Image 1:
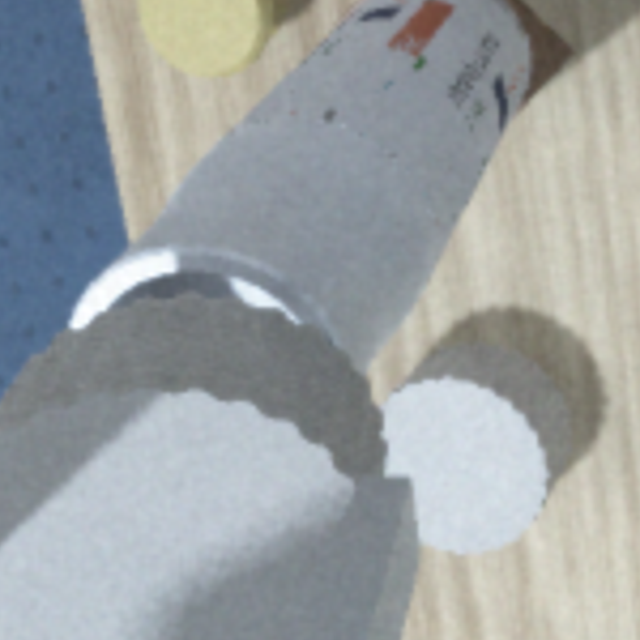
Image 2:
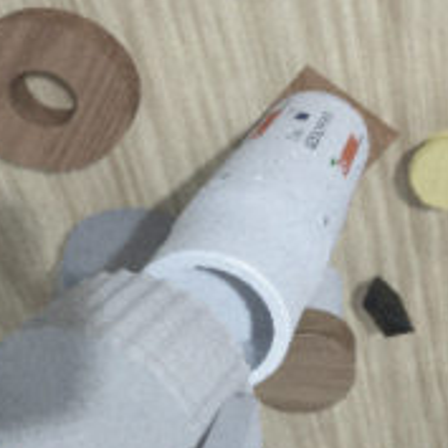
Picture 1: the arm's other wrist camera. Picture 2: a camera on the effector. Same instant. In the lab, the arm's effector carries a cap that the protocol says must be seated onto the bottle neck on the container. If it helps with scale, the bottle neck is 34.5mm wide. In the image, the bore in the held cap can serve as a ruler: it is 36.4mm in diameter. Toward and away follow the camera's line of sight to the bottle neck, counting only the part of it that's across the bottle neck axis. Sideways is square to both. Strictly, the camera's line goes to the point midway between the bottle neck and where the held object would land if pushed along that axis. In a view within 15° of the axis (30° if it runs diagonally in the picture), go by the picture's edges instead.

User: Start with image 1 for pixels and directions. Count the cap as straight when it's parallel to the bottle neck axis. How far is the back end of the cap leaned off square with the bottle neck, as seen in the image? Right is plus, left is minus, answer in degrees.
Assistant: 9.2°
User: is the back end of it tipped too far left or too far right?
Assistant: right
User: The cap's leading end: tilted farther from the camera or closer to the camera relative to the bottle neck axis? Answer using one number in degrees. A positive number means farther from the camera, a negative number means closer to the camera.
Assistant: 7.7
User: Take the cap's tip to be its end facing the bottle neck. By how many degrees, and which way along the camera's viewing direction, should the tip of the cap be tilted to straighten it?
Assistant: 7.7° toward the camera
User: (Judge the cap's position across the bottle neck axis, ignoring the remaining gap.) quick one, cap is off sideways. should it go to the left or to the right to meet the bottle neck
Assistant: to the left
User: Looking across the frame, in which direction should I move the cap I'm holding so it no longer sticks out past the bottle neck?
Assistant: To the left.
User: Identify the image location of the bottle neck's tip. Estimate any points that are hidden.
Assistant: (207, 371)
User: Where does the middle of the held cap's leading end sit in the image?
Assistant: (196, 455)
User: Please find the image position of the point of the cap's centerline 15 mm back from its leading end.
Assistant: (163, 548)
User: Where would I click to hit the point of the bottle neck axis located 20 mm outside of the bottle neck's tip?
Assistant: (126, 480)
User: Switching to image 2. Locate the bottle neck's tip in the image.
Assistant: (205, 326)
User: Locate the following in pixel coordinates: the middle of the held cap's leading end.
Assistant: (152, 366)
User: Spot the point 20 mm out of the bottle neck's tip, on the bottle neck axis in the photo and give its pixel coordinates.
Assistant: (167, 390)
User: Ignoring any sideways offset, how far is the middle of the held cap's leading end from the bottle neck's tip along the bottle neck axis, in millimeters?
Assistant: 14.5 mm
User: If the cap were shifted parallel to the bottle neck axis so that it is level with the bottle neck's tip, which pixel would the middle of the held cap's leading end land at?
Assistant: (181, 322)
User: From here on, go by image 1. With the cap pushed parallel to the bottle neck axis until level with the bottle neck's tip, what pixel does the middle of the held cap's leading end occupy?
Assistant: (248, 378)
